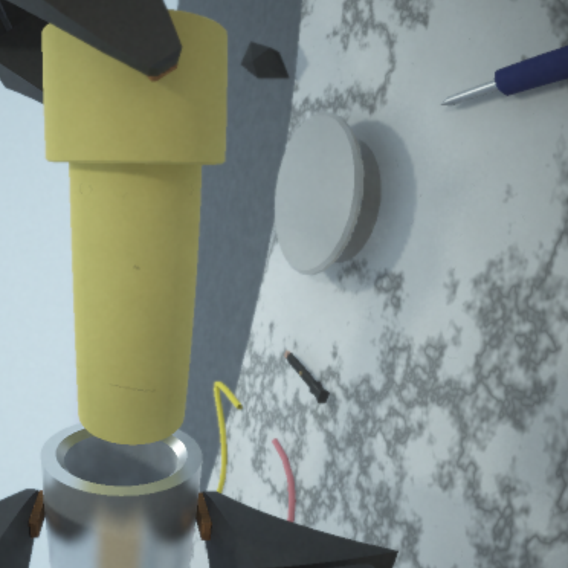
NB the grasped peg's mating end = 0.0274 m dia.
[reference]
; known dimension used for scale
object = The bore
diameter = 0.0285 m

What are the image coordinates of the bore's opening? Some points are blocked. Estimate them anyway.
(121, 450)
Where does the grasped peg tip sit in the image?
(131, 411)
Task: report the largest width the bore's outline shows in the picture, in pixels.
115 px
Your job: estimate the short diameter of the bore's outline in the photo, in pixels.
54 px
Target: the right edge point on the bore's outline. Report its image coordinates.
(178, 451)
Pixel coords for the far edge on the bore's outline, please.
(122, 426)
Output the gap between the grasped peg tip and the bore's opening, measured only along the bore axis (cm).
0.7 cm
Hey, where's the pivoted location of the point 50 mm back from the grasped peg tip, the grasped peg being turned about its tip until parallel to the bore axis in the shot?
(132, 211)
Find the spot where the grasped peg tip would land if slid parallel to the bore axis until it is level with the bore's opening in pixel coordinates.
(130, 436)
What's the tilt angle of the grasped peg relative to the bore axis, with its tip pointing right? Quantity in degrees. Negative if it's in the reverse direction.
0
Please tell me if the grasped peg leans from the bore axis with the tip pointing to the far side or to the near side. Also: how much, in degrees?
far side, 11°
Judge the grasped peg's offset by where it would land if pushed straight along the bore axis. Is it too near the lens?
No
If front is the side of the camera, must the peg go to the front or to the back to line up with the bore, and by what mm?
To the front, 8 mm.
